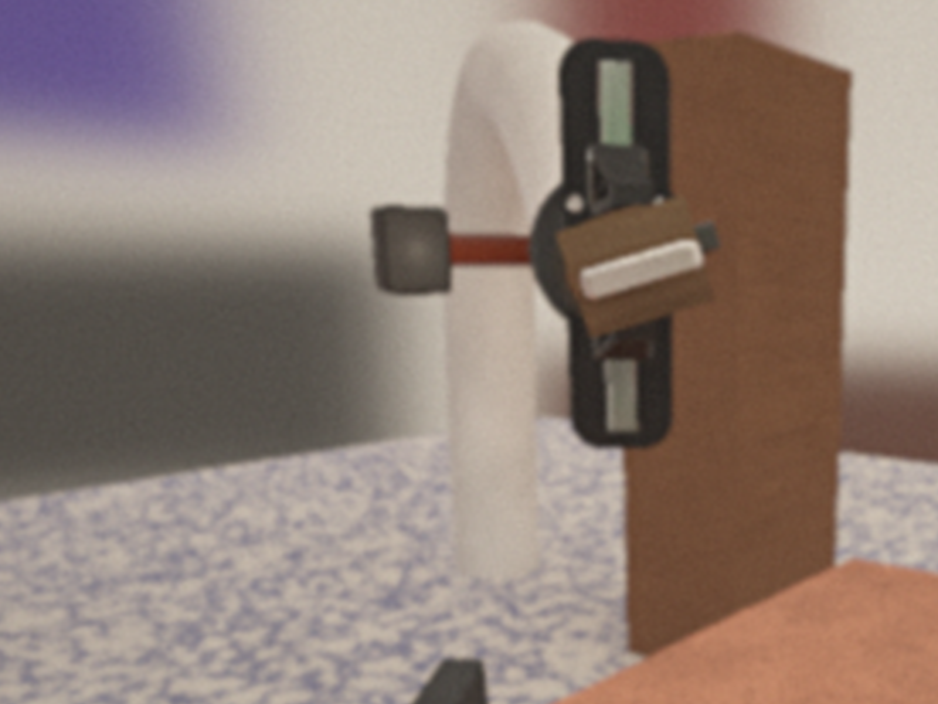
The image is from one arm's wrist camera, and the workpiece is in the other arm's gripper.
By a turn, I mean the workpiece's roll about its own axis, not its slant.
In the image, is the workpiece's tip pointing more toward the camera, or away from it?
Toward
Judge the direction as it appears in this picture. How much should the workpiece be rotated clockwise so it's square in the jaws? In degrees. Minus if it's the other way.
17
